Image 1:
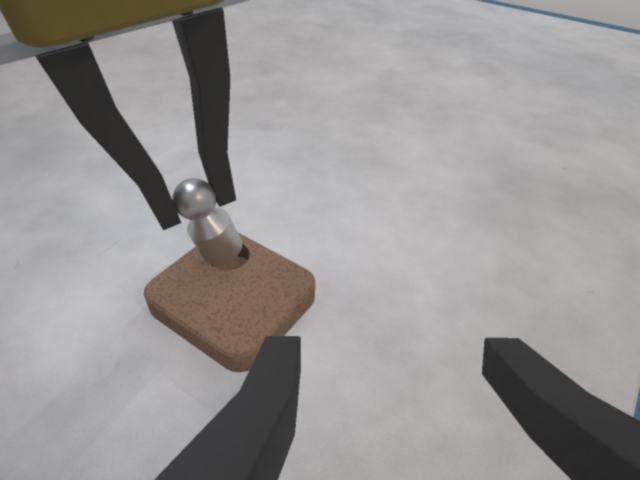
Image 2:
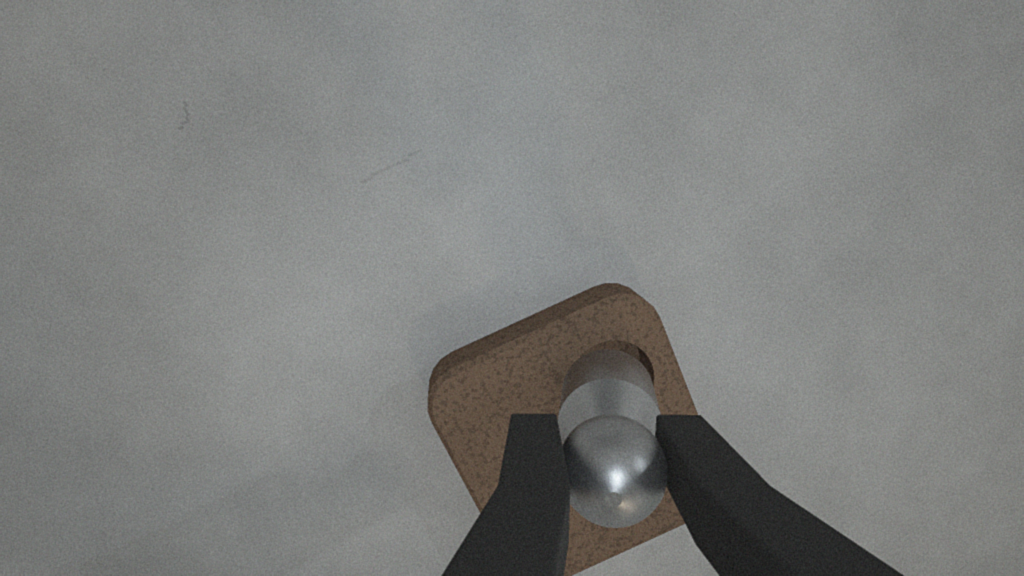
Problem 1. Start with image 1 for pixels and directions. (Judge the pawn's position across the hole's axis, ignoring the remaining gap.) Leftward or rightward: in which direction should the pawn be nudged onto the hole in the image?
Rightward
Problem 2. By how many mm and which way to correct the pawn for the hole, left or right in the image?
3 mm right
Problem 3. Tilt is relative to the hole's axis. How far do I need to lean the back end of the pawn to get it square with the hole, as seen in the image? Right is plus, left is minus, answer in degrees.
14°
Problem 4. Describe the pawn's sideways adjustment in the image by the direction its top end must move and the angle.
Right, 14°
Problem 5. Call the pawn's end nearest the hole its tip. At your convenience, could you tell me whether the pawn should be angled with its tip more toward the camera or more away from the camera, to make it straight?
Toward
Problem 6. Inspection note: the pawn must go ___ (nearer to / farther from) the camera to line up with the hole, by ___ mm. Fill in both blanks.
Farther from, 1 mm
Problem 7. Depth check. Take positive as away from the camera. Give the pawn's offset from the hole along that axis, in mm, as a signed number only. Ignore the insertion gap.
-1
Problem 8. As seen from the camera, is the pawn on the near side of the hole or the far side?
near
